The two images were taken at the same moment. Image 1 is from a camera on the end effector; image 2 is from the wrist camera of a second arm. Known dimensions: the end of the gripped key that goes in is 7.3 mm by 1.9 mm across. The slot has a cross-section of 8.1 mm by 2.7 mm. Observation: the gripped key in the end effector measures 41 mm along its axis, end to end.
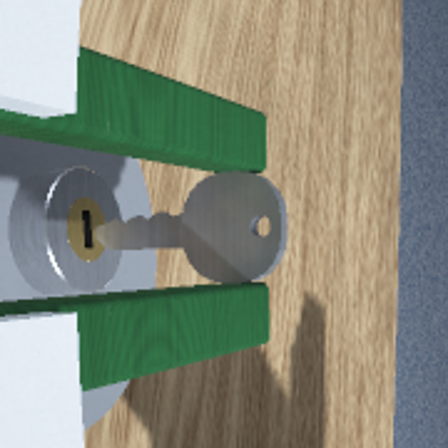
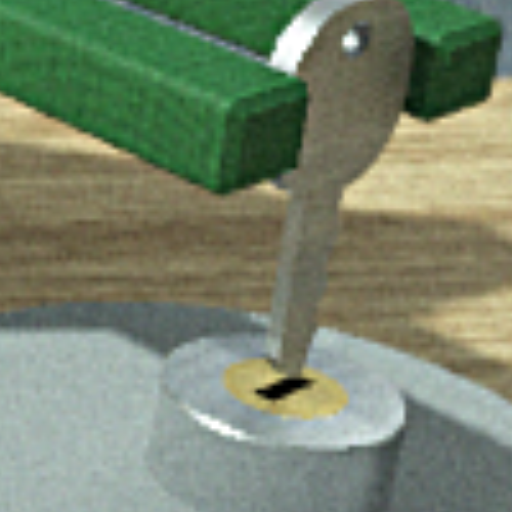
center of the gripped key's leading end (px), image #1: [98, 232]
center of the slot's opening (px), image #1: [87, 229]
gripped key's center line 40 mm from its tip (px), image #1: [277, 225]
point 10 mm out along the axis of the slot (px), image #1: [126, 224]
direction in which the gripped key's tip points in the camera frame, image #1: [-0.94, 0.03, 0.33]
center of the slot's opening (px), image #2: [284, 388]
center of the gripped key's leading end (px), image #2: [288, 372]
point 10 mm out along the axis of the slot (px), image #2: [301, 301]
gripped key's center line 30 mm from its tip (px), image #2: [334, 104]
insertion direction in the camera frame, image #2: [-0.13, 0.92, 0.37]
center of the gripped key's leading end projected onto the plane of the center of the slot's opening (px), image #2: [284, 392]
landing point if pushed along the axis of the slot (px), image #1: [89, 233]
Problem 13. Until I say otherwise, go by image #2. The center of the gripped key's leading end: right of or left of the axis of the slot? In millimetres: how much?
right, 0.1 mm
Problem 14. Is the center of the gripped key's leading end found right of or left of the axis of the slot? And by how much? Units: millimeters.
right, 0.1 mm
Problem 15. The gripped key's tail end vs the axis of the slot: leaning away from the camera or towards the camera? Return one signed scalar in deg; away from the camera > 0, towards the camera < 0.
-3
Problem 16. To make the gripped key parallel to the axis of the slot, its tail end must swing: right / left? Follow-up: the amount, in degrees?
right, 2 degrees
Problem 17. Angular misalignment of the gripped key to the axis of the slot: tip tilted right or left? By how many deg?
right, 2 degrees
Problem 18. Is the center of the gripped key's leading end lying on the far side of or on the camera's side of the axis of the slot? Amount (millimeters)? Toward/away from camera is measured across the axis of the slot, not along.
camera's side, 1.0 mm
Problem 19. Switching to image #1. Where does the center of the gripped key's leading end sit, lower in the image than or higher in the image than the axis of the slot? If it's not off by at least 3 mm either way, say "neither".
neither
